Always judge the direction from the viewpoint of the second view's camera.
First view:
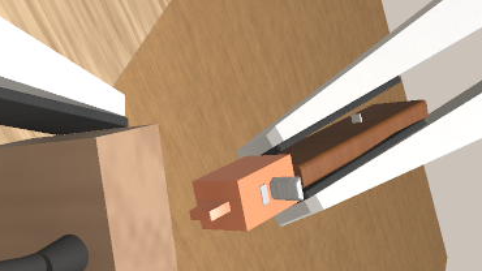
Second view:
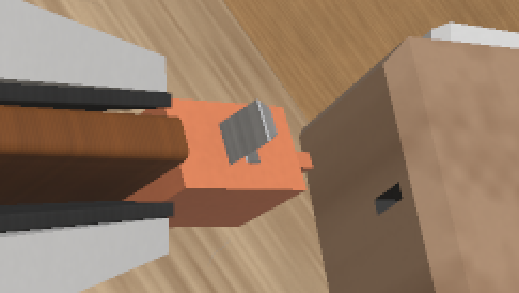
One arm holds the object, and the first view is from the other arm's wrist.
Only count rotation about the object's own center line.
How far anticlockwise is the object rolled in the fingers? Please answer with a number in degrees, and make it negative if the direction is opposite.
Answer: 22
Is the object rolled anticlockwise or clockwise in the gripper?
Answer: anticlockwise
